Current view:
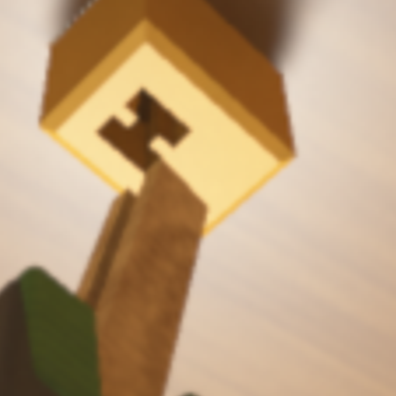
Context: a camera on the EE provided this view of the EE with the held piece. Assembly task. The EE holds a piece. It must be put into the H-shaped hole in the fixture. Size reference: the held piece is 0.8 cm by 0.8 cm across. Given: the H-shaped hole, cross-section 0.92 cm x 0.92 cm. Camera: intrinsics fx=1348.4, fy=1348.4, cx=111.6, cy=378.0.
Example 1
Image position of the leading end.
[161, 202]

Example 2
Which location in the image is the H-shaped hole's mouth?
[143, 131]

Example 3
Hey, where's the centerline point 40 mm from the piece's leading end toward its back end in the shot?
[106, 373]

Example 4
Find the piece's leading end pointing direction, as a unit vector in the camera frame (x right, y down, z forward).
[0.15, -0.50, 0.85]

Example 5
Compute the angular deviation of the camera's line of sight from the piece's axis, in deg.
24°

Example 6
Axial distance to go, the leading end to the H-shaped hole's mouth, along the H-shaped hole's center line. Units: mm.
22.2 mm

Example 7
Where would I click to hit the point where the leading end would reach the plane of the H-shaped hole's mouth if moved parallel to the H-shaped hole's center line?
[160, 115]

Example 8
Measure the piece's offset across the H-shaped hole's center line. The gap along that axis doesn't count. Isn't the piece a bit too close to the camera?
Yes

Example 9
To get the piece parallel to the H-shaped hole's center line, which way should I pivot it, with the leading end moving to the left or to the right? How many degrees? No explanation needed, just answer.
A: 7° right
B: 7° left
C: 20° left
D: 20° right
B

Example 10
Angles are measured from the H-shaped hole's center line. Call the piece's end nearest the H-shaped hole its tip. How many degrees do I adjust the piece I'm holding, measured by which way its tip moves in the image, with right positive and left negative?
-7°

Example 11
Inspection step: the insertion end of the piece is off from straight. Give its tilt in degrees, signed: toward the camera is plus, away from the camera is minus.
-7°

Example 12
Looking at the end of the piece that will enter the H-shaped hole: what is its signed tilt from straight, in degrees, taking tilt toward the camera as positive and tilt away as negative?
-7°
